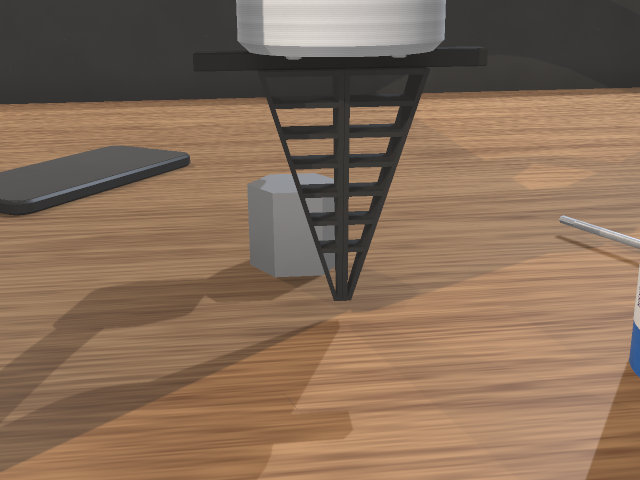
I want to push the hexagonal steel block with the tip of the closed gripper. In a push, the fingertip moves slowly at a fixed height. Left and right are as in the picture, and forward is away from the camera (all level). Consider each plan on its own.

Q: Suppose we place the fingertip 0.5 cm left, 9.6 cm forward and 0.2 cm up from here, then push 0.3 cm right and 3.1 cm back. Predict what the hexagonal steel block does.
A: It slides, and turns clockwise by about 25° (seen from above).

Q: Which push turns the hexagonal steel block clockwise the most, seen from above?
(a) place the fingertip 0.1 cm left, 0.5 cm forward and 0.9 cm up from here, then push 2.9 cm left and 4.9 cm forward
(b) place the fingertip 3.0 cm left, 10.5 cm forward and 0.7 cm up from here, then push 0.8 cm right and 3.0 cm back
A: (a)

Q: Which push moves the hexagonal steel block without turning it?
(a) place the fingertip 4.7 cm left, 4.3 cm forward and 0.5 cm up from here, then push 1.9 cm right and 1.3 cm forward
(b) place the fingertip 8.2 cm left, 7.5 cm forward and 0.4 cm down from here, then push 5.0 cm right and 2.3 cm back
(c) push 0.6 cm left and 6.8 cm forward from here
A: (a)

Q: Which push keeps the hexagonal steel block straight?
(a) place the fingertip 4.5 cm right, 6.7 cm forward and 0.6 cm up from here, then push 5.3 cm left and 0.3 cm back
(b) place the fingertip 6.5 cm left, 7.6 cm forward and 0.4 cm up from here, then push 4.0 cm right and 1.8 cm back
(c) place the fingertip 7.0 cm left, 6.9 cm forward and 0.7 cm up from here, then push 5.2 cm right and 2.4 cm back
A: (a)
